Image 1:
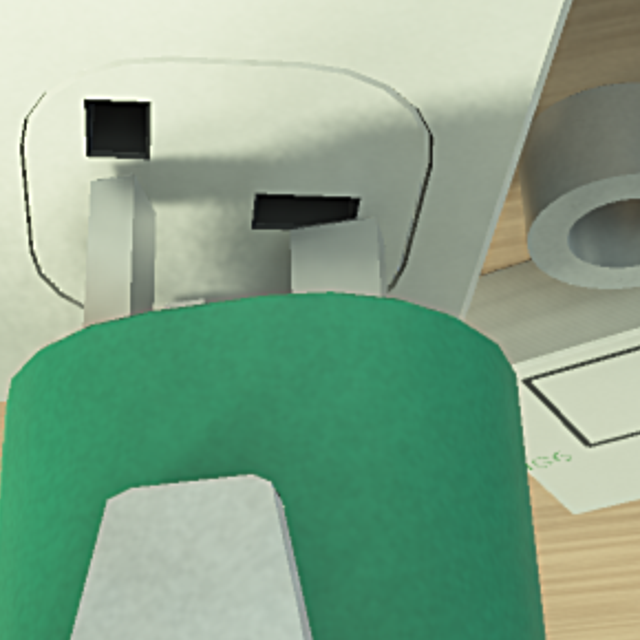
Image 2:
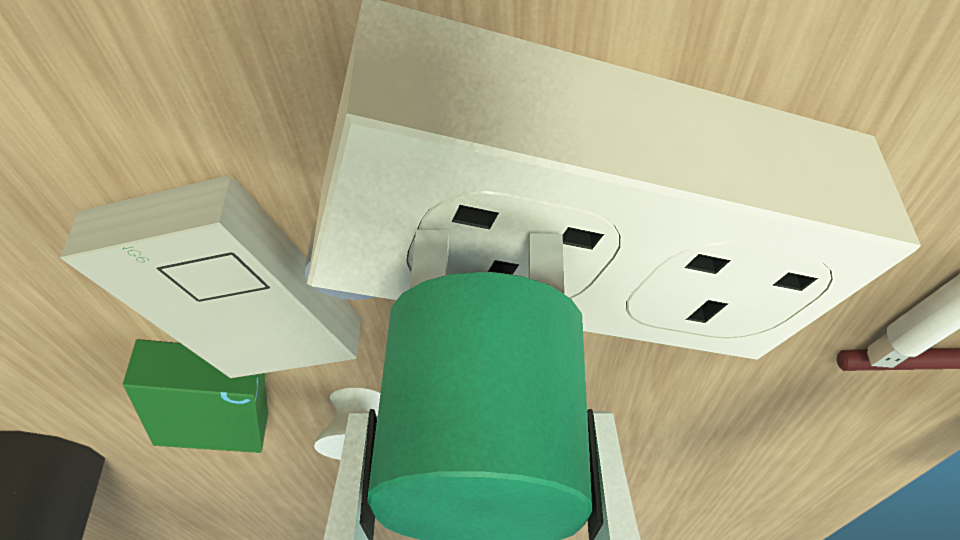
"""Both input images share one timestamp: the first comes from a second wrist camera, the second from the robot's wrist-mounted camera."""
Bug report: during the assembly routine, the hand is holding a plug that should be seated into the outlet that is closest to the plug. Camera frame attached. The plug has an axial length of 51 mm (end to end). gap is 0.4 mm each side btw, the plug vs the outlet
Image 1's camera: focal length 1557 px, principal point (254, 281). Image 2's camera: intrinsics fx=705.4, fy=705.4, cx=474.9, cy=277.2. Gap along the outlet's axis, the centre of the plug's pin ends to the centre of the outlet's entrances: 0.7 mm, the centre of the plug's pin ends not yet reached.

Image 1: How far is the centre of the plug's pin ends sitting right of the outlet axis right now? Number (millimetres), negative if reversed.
+3.2
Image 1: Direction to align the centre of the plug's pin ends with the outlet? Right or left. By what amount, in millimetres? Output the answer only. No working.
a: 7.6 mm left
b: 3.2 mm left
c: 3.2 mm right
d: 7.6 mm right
b
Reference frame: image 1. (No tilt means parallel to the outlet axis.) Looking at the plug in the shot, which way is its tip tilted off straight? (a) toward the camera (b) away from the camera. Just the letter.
a
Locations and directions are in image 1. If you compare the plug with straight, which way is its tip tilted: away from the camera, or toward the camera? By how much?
Toward the camera, 2 degrees
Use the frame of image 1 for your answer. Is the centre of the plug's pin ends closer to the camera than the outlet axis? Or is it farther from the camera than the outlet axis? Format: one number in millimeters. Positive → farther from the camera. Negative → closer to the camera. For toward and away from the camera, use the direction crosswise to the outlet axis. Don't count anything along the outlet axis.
+4.1
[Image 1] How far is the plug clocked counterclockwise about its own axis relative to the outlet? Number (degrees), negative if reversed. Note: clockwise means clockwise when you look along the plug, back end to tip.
+18
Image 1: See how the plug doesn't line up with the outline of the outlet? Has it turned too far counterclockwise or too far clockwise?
counterclockwise
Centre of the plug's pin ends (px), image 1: (258, 242)
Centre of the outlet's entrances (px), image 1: (223, 210)
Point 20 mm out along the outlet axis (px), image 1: (220, 402)
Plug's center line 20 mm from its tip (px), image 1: (261, 436)
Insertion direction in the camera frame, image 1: [0.00, -0.84, 0.55]
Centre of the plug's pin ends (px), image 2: (488, 263)
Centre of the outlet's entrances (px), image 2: (511, 254)
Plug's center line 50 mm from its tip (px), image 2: (479, 508)
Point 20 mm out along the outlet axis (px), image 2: (514, 341)
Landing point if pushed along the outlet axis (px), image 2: (488, 260)
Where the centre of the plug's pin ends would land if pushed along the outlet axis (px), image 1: (258, 236)
